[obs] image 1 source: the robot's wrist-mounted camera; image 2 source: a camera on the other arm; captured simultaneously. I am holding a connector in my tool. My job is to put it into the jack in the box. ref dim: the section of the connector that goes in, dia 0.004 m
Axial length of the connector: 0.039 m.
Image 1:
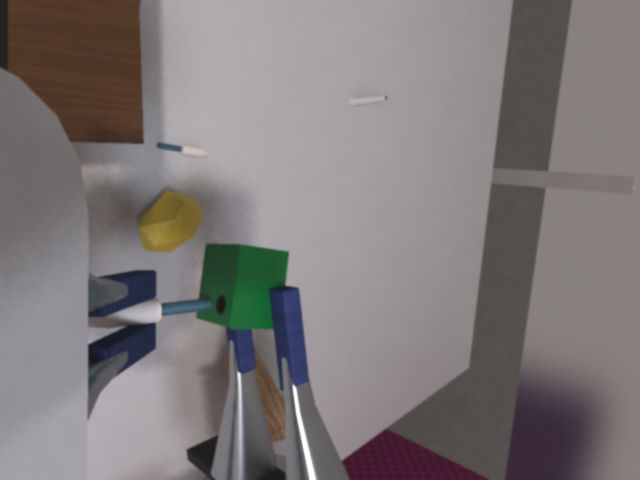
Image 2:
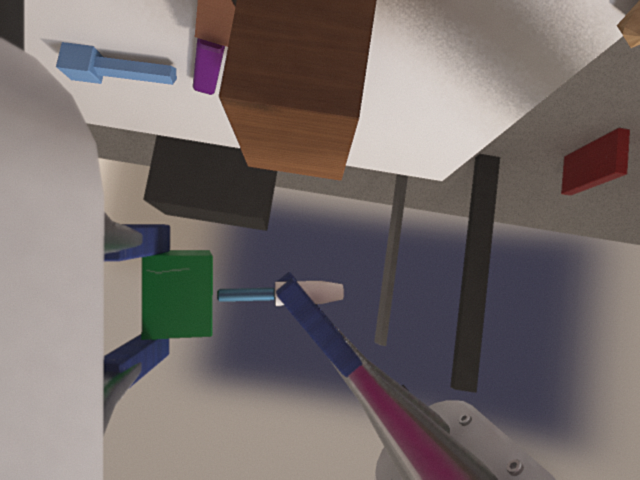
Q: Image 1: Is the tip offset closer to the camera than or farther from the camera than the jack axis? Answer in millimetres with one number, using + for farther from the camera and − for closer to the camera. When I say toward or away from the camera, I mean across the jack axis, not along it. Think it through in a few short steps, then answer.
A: Image 1: tip at (210, 303), jack at (220, 304)
Image 2: tip at (217, 295), jack at (211, 307)
Let g be the gap along the axis, d the offset away from image 1's camera, and s the offset downward in image 1
s ≈ -0.2 mm
In image 1 it looks 3.3 mm out along the axis: 0.87 g + 0.5 d = 3.3
In image 2 it looks -3.7 mm across the axis (down is positive): -0.97 d + 0.26 s = -3.7
Solving: g = 1.6 mm, d = 3.8 mm
So: 3.8
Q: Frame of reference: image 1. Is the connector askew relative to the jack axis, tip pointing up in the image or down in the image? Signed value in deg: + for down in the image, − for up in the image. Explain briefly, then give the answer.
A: Tip at (210, 303)
30 mm back along its center line: (116, 314)
If it were straight, that would be at (118, 298)
The difference has a component of 16.2 px down in the image
At about 3.47 px/mm, that's 16.2 / 3.47 = 4.7 mm
Its tail end leans asin(4.7 / 30) = 9° that way, so its tip points up in the image
So: -9
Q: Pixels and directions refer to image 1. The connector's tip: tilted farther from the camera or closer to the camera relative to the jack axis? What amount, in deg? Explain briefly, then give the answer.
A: If it were straight, the connector would be seen about 61° from end-on
It's seen about 64° from end-on
Its tail end leans 64 - 61 = 3° farther from the camera, so its tip points closer to the camera
So: 3° closer
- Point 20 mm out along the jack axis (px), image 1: (162, 301)
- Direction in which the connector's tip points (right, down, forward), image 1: [0.78, -0.02, 0.63]
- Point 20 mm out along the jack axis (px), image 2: (275, 305)
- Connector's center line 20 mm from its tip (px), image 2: (281, 293)
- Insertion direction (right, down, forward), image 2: [-0.97, -0.01, -0.26]
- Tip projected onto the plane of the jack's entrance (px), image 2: (211, 295)
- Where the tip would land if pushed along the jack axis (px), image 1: (215, 304)
